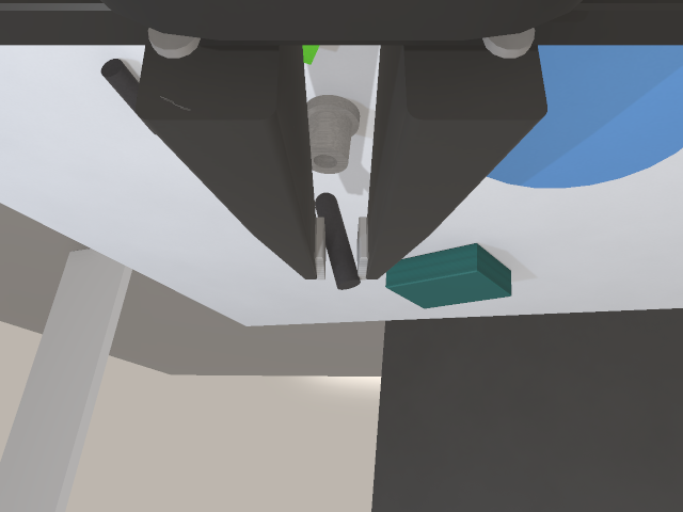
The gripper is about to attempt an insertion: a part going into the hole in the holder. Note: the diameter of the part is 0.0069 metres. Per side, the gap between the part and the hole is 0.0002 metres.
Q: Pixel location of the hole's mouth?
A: [325, 161]
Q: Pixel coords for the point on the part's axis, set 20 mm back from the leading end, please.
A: [339, 252]
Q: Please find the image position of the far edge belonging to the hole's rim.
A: [324, 168]
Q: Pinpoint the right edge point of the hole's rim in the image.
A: [337, 163]
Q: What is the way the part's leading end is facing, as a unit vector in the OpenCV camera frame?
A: [-0.25, -0.90, 0.37]
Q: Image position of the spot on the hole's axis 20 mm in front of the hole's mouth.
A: [317, 219]
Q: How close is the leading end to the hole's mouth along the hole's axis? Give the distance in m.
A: 0.009 m
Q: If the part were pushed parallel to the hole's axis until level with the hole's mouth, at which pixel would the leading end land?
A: [326, 169]
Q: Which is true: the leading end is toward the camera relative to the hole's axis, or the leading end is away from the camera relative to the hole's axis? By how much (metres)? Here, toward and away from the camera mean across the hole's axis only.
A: 0.005 m away
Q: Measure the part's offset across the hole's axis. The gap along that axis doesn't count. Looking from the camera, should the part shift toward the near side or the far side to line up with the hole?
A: Near side
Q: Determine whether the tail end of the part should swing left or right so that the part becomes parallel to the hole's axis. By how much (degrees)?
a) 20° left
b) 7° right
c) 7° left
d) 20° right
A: a
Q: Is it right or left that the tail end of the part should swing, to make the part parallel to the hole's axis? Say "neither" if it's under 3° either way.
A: left
